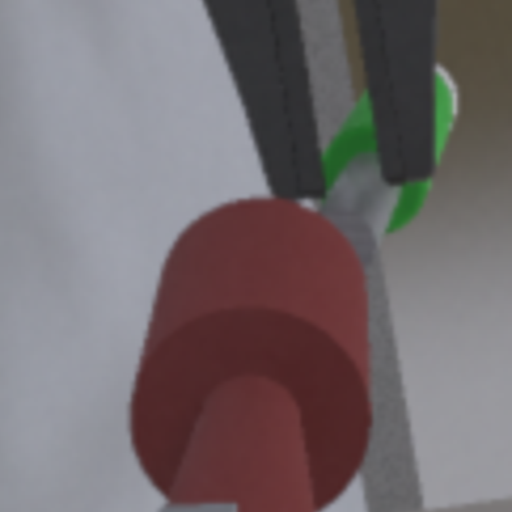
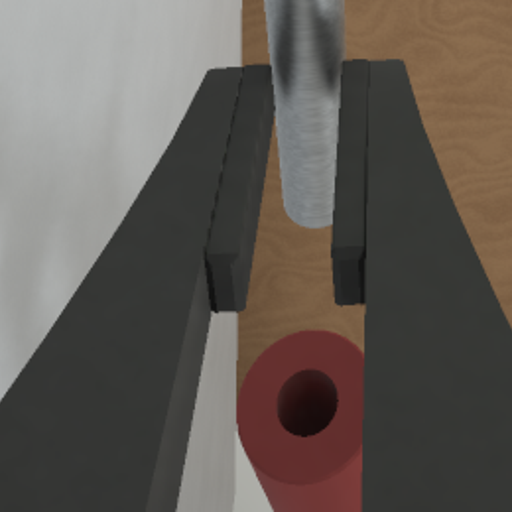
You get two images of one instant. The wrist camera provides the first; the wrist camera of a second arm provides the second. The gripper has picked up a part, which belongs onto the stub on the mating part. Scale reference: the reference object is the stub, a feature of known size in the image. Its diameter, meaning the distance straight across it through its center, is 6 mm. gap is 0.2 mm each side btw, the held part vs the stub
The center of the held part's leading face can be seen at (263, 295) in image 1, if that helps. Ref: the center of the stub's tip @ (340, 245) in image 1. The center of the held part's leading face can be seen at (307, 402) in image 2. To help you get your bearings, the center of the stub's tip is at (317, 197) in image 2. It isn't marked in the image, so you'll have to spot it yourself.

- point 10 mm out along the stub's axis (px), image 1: (328, 269)
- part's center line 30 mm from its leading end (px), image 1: (246, 461)
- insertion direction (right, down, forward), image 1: [0.05, -0.24, 0.97]
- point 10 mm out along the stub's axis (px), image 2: (321, 264)
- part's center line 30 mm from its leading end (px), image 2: (338, 495)
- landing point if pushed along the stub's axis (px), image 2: (291, 224)
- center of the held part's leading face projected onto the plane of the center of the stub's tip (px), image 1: (309, 219)
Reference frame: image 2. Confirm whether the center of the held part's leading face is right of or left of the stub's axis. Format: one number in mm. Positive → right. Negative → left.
-2.4
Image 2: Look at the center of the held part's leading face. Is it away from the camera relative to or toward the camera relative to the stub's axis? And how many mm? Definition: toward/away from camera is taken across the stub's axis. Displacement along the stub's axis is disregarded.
toward, 2.3 mm
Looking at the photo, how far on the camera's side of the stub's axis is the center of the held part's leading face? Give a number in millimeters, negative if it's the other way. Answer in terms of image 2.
2.3
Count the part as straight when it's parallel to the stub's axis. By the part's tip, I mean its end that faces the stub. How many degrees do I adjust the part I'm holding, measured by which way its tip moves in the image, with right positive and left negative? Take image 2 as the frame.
5°
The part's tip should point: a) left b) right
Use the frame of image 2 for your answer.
b
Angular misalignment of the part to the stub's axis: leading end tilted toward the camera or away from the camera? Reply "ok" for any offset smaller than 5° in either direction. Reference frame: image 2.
toward
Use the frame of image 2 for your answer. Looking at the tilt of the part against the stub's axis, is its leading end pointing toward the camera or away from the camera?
toward
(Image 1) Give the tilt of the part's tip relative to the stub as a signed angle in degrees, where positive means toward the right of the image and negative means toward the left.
-5°
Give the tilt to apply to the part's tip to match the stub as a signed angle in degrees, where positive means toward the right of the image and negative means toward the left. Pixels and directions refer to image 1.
+5°
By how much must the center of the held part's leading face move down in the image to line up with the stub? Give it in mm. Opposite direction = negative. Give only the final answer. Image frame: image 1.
2.2
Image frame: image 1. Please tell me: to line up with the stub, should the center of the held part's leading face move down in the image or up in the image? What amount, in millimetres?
down, 2.2 mm
